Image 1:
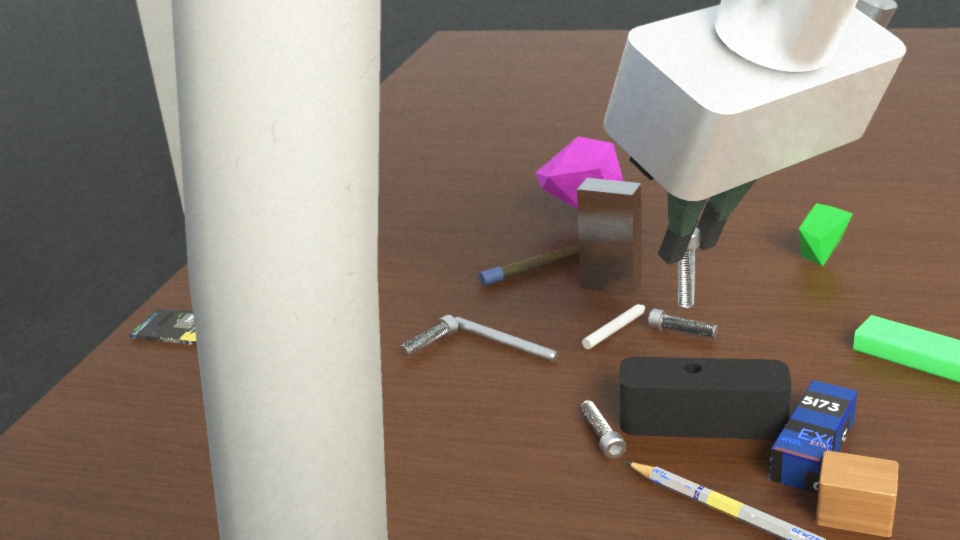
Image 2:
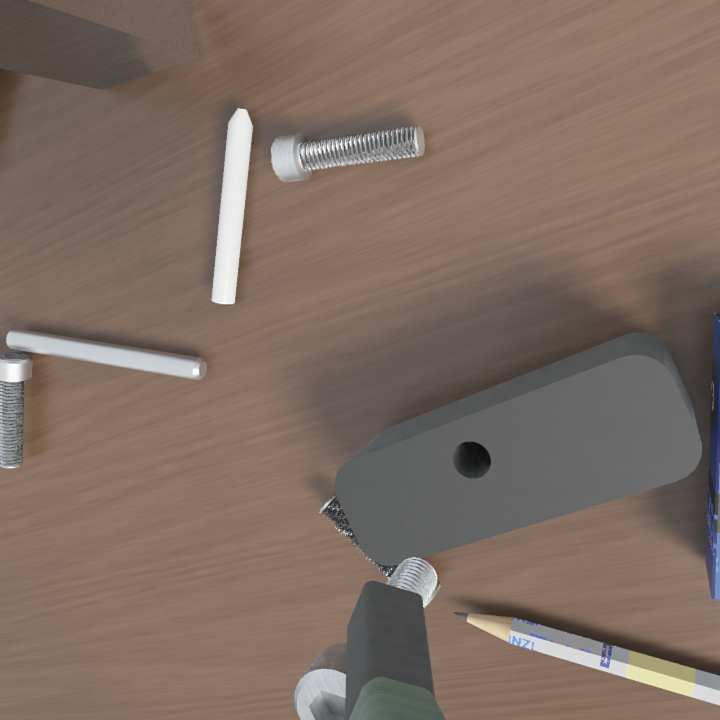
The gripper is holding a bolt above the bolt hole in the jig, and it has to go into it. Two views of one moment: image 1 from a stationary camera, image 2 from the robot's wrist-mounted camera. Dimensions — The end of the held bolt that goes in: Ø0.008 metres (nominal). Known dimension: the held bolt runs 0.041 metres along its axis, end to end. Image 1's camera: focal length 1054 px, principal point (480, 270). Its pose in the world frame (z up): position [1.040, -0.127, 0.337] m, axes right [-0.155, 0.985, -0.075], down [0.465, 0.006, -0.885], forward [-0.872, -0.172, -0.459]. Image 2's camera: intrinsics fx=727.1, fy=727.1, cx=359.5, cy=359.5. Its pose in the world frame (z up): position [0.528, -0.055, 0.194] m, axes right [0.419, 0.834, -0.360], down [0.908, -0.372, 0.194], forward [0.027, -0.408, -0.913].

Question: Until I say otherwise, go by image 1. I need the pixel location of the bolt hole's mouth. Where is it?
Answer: (693, 368)
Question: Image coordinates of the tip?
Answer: (686, 304)
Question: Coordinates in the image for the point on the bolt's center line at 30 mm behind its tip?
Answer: (686, 250)
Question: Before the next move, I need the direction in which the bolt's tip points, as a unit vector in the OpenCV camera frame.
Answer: [0.07, 0.89, 0.46]
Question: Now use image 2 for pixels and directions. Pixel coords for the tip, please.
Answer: (417, 575)
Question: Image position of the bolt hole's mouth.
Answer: (471, 460)
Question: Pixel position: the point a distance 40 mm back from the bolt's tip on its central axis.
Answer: (334, 710)
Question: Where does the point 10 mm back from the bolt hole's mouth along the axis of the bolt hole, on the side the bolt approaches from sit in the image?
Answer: (461, 474)
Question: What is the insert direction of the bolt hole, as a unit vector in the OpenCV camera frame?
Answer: [0.36, -0.19, 0.91]
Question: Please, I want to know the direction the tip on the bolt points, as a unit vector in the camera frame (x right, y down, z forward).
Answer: [0.36, -0.19, 0.91]
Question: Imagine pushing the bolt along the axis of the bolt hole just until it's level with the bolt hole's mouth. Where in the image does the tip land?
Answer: (468, 493)
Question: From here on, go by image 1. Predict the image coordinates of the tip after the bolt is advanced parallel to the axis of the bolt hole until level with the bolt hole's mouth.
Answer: (684, 376)
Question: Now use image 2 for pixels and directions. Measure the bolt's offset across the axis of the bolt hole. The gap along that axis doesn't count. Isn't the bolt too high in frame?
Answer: No
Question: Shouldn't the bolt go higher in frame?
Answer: Yes
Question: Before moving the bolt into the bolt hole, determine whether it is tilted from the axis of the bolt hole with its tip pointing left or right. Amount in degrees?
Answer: 0 degrees
